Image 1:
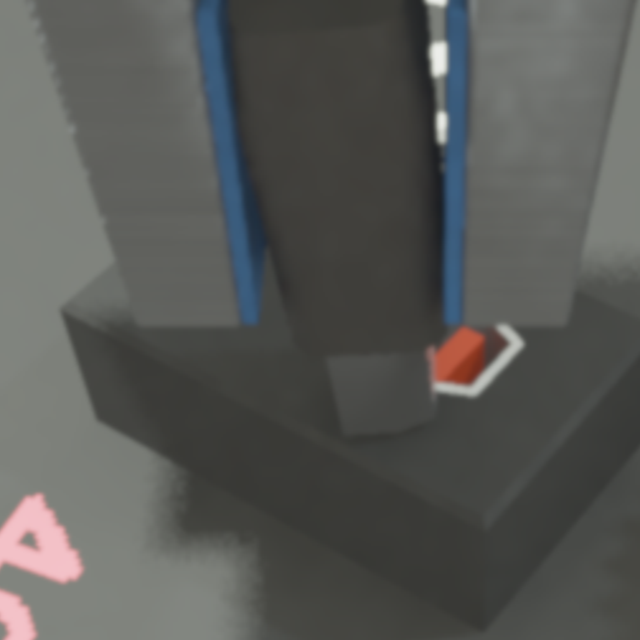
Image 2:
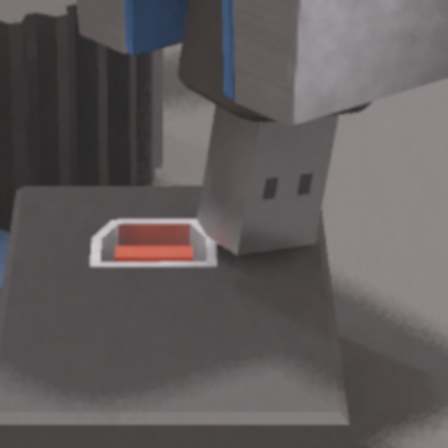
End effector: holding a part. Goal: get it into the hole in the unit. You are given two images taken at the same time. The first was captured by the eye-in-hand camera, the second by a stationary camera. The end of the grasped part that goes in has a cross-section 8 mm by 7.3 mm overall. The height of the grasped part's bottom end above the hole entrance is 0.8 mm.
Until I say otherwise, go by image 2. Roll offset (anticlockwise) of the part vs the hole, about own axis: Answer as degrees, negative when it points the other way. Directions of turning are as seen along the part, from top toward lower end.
35.2
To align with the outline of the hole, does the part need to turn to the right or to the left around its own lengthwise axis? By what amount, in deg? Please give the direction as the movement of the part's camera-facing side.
Left, 35.2°
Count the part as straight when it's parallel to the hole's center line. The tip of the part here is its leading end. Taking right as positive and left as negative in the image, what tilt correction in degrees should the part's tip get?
8.1°
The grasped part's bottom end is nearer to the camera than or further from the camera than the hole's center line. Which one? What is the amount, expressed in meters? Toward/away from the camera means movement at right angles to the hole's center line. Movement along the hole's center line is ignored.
Nearer, 0.0004 m
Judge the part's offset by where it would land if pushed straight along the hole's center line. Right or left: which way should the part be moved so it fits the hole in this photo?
left
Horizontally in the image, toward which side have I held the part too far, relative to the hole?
The right.
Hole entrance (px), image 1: (451, 346)
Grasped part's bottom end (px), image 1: (390, 393)
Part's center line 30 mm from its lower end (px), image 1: (333, 59)
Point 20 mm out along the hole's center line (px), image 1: (448, 118)
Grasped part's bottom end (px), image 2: (249, 235)
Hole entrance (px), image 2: (153, 242)
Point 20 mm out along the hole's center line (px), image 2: (153, 6)
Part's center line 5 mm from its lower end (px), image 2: (259, 178)
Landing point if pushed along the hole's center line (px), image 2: (249, 245)
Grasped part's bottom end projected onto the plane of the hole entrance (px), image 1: (390, 401)
